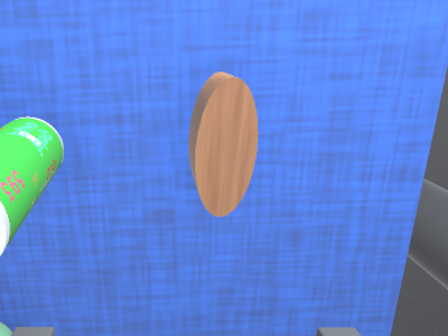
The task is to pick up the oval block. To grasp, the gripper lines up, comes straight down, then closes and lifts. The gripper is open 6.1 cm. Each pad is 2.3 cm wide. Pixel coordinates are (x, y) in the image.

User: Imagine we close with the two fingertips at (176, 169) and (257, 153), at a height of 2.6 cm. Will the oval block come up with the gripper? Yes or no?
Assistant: Yes
